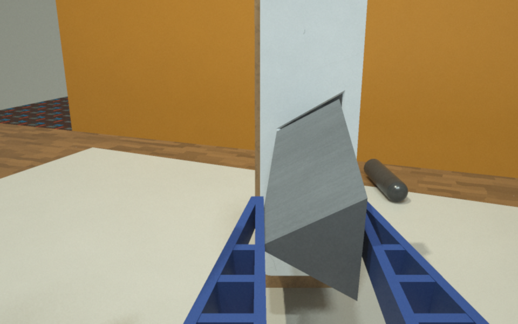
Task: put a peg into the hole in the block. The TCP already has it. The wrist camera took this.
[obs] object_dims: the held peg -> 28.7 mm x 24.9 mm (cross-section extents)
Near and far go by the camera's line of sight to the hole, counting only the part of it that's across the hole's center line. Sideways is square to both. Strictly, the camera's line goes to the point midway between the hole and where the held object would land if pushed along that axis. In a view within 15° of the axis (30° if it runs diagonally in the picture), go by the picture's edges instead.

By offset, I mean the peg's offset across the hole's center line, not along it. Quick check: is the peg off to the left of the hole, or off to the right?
It's off to the left.
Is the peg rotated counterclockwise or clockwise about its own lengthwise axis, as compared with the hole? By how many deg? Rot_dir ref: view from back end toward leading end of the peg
0°
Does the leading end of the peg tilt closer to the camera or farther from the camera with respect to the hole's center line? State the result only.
closer
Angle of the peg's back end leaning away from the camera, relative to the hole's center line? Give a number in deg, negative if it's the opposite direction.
2
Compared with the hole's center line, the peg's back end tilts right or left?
left
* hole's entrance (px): x=320, y=128
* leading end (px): x=316, y=132
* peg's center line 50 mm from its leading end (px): x=321, y=184
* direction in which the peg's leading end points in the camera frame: [0.09, -0.39, 0.92]
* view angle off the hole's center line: 15°
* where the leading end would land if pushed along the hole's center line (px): x=314, y=128
